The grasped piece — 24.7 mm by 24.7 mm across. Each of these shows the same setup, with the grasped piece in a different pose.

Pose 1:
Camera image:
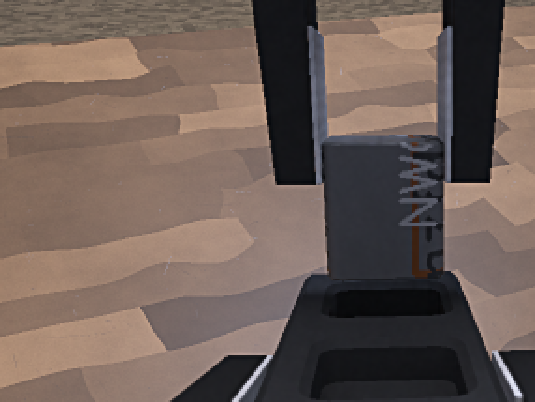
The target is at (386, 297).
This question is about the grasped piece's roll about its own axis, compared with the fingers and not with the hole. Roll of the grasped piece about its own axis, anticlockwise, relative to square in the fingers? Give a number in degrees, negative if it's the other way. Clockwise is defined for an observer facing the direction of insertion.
0
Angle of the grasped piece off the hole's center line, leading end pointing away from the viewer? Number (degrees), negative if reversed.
0
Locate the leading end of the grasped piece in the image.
(386, 266)

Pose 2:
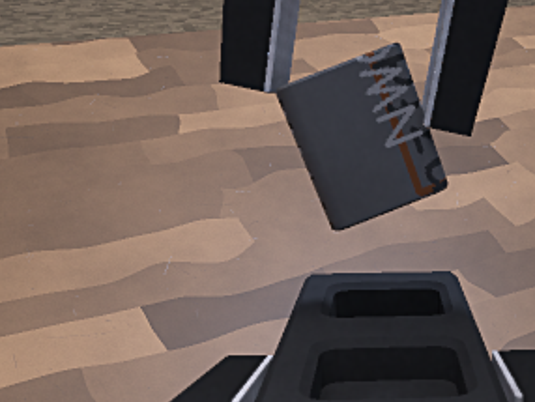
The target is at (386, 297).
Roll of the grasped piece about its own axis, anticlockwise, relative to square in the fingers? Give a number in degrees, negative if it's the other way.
6
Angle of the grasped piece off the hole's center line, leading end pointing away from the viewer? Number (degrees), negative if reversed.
1
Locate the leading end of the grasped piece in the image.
(386, 203)

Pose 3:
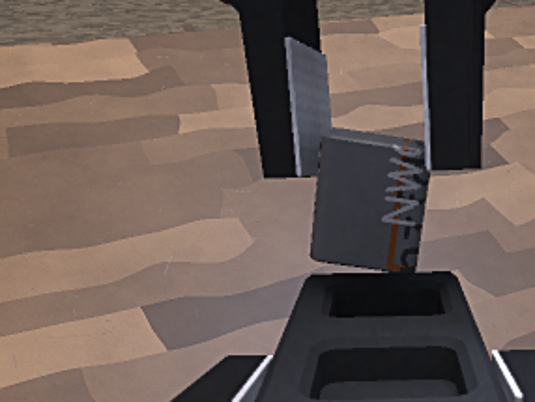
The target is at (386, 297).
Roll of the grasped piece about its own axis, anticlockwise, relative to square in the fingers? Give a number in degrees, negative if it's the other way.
12
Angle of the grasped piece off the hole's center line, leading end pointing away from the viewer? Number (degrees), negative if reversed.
1
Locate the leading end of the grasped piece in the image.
(365, 255)

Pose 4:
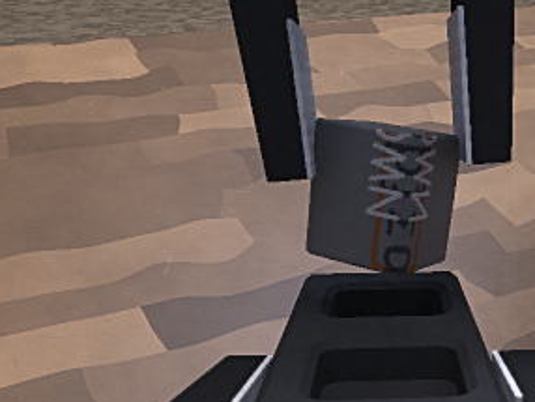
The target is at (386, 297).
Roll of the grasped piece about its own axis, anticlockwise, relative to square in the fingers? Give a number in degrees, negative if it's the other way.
-30
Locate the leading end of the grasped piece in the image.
(377, 256)

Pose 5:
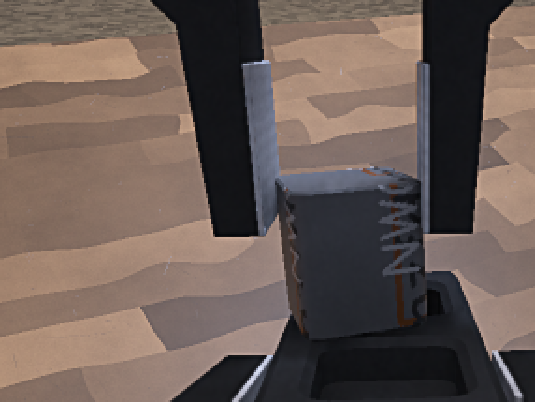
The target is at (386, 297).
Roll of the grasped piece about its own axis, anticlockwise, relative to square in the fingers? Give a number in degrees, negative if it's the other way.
16
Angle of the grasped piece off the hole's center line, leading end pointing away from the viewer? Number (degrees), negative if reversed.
2
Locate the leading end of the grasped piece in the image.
(355, 314)
